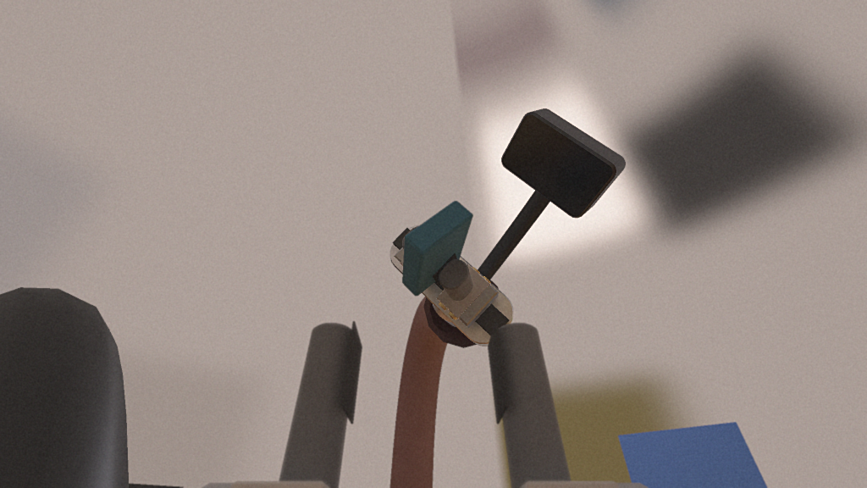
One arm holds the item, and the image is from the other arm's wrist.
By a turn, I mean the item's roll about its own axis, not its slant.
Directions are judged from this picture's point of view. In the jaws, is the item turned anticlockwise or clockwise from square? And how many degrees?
2° clockwise
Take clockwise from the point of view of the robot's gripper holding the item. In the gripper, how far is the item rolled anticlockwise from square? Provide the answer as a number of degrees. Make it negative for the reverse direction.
2
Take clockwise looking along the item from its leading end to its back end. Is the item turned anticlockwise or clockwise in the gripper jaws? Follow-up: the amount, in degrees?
2° clockwise
